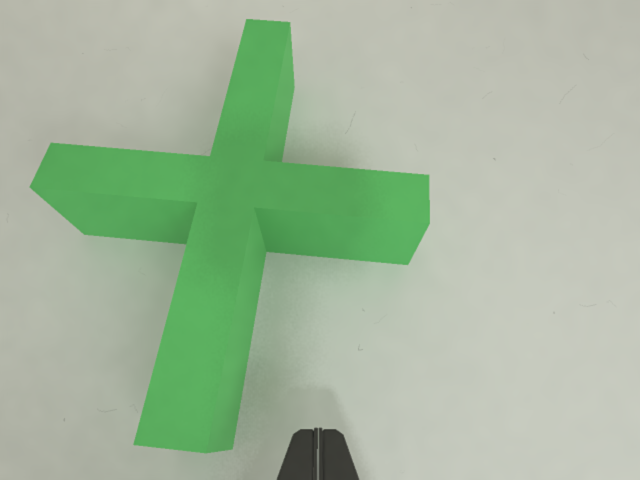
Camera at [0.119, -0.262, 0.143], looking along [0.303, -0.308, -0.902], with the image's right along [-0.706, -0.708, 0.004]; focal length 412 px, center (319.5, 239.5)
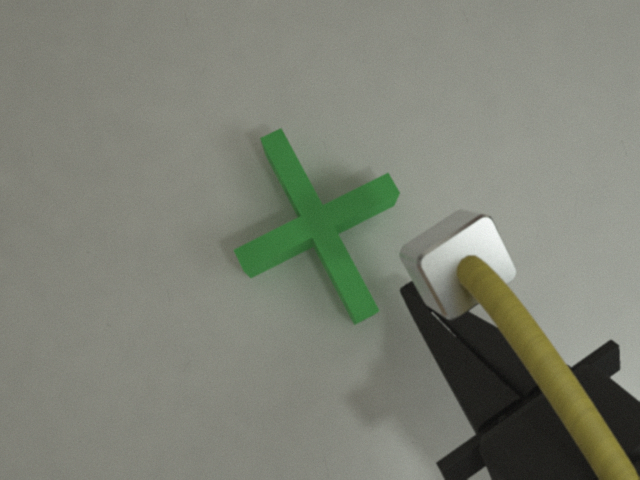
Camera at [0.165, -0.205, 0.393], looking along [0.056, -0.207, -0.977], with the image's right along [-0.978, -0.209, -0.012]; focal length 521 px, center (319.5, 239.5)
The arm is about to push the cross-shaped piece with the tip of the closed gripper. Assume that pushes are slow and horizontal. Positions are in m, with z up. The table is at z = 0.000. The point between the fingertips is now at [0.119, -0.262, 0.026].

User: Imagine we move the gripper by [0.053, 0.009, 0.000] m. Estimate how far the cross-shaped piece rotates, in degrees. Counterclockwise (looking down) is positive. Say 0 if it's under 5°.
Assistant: -19
